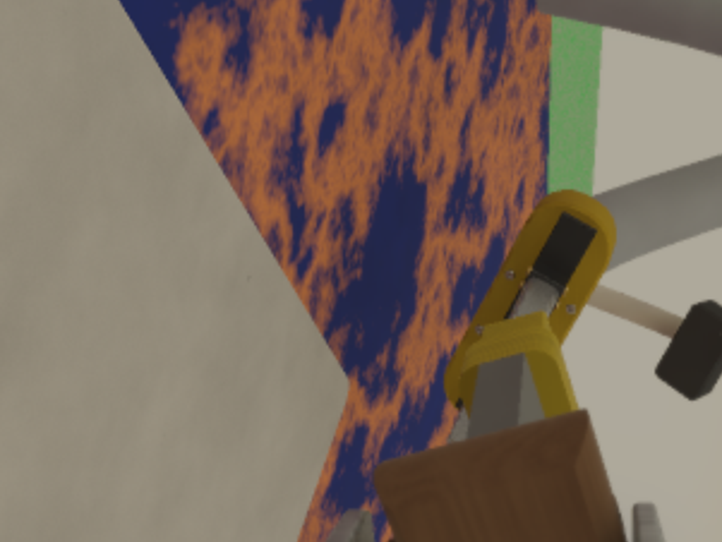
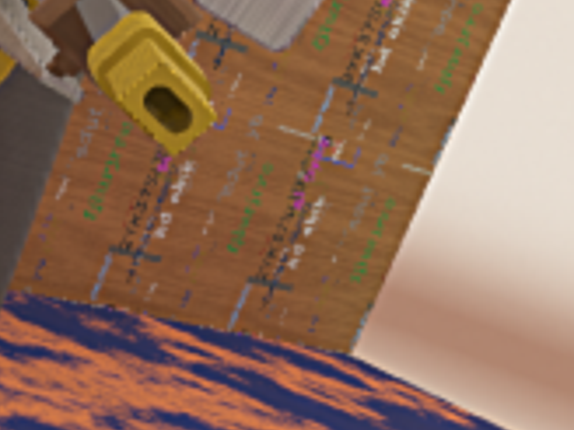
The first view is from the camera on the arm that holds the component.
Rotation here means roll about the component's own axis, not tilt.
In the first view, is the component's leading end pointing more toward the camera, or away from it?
Away

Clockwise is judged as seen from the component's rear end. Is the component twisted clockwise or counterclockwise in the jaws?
Counterclockwise
